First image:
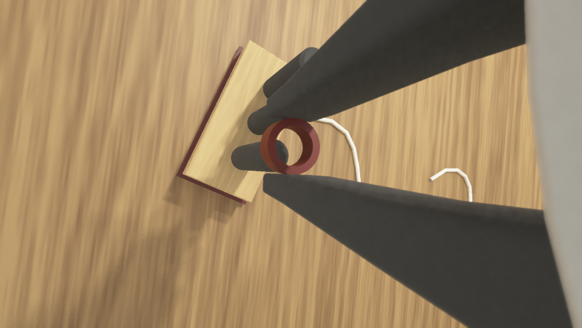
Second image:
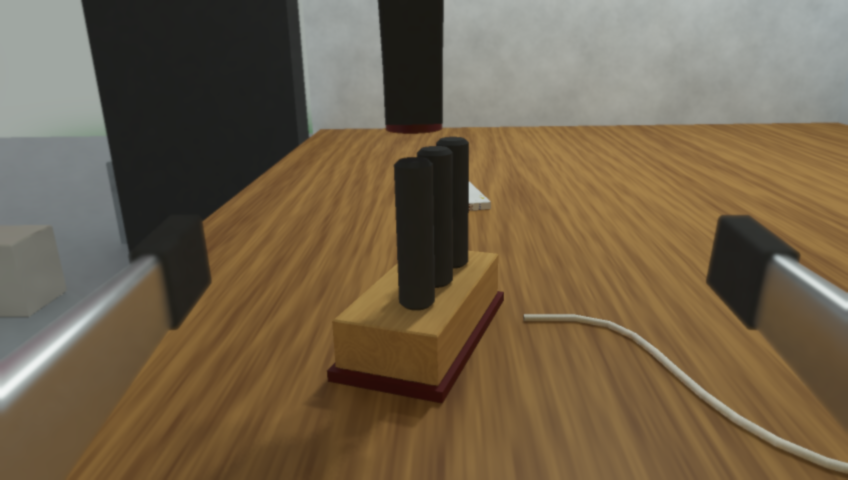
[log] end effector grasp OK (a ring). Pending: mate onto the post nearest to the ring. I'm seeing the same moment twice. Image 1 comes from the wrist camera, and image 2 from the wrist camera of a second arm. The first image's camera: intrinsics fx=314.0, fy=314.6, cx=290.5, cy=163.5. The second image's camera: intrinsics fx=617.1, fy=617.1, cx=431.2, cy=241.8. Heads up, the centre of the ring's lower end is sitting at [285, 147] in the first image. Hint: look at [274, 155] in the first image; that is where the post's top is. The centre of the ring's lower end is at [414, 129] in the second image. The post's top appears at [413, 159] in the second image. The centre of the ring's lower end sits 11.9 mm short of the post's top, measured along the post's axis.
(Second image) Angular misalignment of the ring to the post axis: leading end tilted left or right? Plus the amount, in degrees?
0°

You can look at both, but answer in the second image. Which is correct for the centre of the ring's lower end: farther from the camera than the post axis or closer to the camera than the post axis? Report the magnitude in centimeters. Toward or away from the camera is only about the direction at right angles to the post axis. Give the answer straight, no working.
0.32 cm farther
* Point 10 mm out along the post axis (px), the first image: [281, 154]
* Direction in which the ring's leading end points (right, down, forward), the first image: [-0.38, 0.00, 0.93]
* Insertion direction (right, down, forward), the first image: [-0.38, 0.00, 0.93]
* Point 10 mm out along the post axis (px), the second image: [412, 135]
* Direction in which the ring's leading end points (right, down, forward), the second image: [0.02, 0.94, 0.33]
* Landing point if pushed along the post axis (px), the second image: [414, 158]
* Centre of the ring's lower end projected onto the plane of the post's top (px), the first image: [276, 148]
